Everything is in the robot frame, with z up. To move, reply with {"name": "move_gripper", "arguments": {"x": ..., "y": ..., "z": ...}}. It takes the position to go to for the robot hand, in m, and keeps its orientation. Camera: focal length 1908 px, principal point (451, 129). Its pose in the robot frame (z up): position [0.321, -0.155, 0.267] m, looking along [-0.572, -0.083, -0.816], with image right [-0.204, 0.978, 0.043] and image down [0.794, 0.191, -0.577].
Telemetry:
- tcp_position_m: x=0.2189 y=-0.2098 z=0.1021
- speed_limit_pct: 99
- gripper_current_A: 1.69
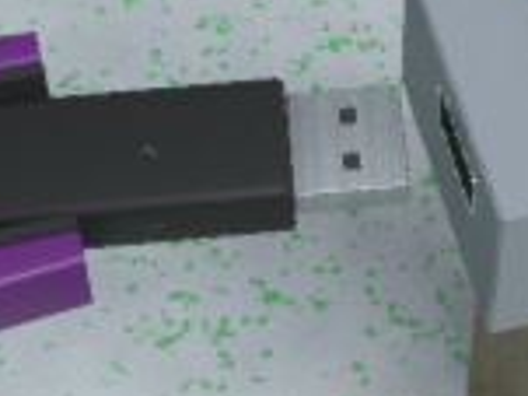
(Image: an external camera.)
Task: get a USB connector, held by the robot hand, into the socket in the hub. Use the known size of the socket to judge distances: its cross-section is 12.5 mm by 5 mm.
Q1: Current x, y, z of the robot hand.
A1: x=0.2189 y=-0.2098 z=0.1021
